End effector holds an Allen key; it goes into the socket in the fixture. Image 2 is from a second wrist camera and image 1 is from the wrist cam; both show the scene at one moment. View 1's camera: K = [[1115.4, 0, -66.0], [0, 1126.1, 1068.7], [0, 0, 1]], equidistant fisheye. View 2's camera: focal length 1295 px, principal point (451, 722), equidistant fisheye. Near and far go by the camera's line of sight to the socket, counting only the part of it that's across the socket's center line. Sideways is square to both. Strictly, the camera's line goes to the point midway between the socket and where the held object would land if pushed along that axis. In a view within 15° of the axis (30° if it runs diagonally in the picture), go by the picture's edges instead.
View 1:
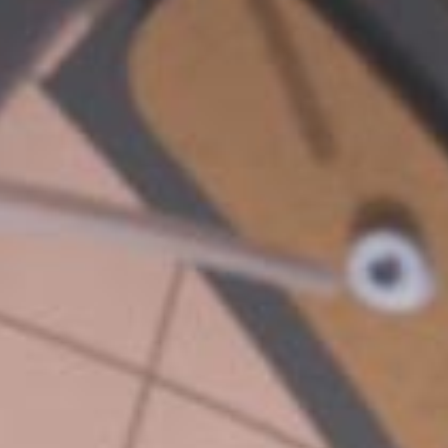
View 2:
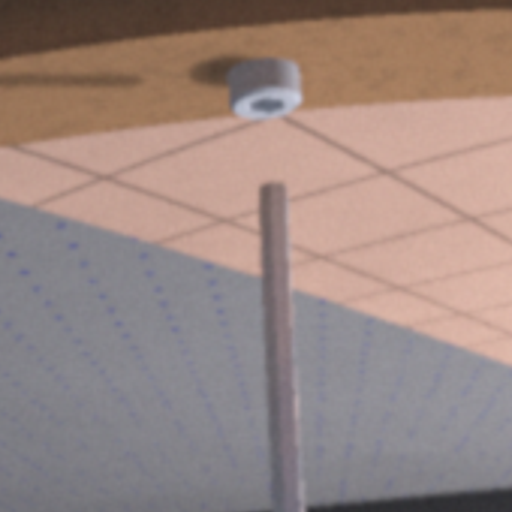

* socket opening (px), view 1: (383, 268)
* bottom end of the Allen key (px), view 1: (326, 280)
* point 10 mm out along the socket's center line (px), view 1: (336, 258)
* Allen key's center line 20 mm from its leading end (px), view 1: (205, 246)
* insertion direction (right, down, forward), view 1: [0.67, -0.49, 0.55]
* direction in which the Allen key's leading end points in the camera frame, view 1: [0.67, -0.45, 0.60]
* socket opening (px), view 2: (265, 106)
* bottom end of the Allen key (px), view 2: (273, 186)
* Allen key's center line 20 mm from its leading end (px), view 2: (281, 382)
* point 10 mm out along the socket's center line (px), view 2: (273, 200)
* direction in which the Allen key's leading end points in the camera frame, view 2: [-0.07, -1.00, -0.01]
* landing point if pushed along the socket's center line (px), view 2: (267, 117)
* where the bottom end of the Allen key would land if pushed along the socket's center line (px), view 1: (361, 286)
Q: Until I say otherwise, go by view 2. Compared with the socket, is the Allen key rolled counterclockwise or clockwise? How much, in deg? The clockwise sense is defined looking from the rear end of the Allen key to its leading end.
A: Can't tell exactly from this view: probably between 4° counterclockwise and 36° counterclockwise. I'd look again from closer, or from another side.
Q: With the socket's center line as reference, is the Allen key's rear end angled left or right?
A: left
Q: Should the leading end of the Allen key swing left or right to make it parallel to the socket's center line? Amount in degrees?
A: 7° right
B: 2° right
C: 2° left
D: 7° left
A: C
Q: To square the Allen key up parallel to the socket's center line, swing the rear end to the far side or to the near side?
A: far side
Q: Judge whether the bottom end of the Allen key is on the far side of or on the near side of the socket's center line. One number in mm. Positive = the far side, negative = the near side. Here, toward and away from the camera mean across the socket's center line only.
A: +3
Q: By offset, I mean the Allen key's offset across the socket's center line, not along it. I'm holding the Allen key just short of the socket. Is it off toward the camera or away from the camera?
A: It's off away from the camera.
